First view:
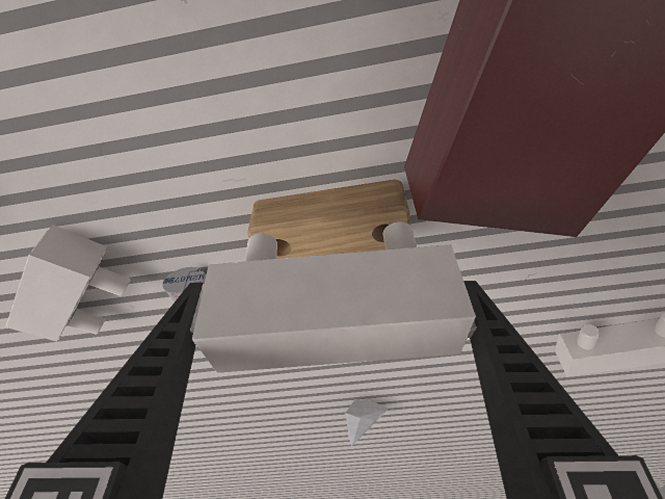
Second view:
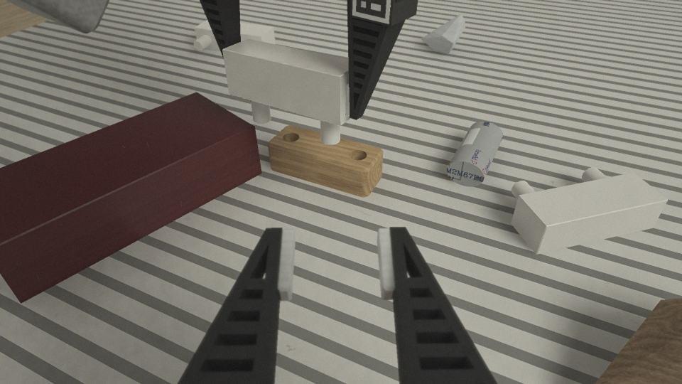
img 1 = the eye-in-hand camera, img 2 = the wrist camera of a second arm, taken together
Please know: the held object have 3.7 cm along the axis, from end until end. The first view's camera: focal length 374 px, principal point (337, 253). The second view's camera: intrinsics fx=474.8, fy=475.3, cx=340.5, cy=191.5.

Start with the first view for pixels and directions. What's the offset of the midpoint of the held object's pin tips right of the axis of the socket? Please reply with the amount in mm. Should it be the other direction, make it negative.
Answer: -0.4
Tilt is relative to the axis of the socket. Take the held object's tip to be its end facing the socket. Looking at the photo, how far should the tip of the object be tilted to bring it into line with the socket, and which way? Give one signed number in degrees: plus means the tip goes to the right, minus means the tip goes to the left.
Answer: 2°
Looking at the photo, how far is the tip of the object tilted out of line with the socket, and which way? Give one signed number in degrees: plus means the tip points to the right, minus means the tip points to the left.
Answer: -2°
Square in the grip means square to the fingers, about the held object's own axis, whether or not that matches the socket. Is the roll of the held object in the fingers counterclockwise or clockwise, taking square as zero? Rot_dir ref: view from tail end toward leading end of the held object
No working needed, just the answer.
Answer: counterclockwise
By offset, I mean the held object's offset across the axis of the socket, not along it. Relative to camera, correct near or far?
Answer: Far
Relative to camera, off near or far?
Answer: Near
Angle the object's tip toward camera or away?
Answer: away
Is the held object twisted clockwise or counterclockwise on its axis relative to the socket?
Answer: clockwise
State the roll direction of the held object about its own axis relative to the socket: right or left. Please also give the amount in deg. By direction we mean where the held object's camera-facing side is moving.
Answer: right, 6°
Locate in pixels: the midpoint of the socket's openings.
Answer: (331, 240)
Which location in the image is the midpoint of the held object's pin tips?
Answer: (329, 236)
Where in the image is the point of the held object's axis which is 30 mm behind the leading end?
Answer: (334, 323)
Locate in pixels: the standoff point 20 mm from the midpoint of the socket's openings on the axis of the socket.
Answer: (331, 280)
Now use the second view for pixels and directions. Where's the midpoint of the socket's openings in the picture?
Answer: (323, 146)
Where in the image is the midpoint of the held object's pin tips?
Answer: (295, 130)
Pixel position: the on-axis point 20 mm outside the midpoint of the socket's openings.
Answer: (322, 113)
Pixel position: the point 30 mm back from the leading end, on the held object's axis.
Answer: (290, 70)
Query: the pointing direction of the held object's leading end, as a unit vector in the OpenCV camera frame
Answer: [0.01, 0.82, 0.58]
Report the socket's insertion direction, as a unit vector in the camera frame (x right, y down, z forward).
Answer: [0.01, 0.78, 0.63]
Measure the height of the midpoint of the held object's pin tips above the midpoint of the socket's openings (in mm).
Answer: 20.8 mm
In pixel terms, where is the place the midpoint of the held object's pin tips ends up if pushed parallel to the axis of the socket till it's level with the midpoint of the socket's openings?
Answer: (298, 165)
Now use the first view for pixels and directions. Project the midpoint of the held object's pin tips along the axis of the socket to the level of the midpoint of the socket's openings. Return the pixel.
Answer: (329, 194)
